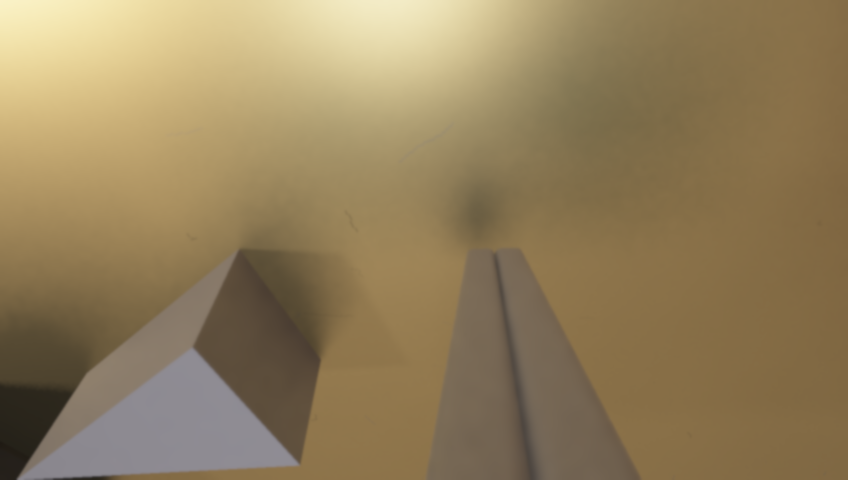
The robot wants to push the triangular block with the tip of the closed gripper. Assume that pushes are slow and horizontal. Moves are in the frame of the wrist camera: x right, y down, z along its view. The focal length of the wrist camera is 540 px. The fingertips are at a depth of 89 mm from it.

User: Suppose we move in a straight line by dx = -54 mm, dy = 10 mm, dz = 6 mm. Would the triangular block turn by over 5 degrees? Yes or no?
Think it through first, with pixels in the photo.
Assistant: The push goes from [491, 282] to [179, 336].
In the photo, it goes mostly left.
The center of mass is at [193, 378]. Projected to the push's height, it's at [194, 374].
The push's line passes above the center of mass.
Pushing left, above the center of mass, turns it counterclockwise.
Answer: Yes

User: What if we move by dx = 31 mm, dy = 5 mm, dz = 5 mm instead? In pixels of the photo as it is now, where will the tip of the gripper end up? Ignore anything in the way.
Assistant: [664, 306]
